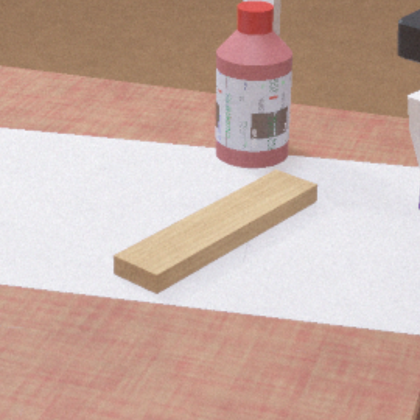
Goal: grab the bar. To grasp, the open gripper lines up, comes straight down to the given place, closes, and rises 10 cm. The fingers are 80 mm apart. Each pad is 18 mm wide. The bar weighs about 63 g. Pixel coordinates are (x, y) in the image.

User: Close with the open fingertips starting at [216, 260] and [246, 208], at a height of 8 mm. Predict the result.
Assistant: A finger hits the bar on the way in.
